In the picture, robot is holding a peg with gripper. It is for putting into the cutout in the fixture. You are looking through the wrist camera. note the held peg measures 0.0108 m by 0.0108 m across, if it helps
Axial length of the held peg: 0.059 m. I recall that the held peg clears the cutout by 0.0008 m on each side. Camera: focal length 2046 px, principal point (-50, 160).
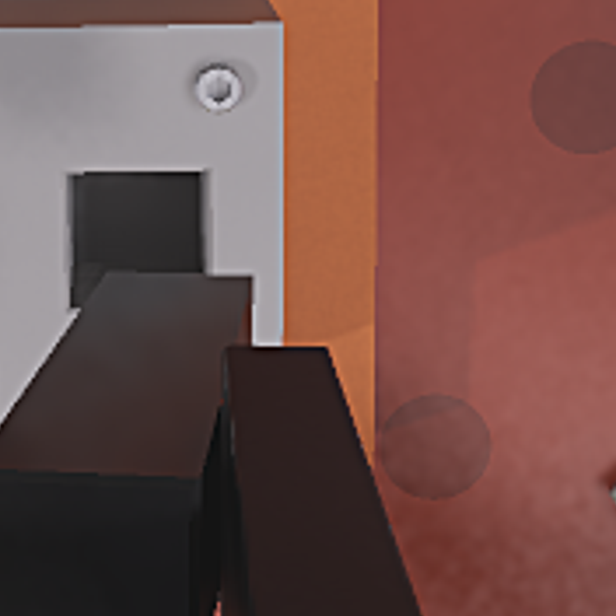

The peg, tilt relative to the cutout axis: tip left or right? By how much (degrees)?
6° right
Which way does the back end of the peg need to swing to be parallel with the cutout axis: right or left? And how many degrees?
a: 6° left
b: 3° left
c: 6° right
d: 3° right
c
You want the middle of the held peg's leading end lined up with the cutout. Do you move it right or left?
Left
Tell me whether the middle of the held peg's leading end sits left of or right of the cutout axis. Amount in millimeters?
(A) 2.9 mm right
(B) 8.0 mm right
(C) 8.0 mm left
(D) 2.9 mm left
A
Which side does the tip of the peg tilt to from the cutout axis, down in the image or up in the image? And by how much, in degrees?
5° down
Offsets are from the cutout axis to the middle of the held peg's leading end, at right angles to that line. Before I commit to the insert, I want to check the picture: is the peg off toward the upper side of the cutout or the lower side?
It's off toward the lower side in the picture.
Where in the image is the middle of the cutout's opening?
(137, 241)
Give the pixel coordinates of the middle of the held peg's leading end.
(179, 343)
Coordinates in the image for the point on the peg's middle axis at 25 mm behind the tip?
(149, 419)
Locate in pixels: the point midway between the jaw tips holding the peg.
(106, 471)
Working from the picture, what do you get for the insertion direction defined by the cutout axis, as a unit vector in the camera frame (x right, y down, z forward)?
[0.08, -0.20, 0.98]
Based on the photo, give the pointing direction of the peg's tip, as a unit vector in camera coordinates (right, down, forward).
[0.19, -0.11, 0.98]
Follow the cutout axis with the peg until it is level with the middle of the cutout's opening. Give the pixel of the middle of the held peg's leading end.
(170, 256)
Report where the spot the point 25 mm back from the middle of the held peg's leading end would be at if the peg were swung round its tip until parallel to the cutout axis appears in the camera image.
(191, 456)
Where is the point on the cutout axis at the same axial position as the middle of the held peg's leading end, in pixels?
(141, 325)
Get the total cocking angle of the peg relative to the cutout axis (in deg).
8
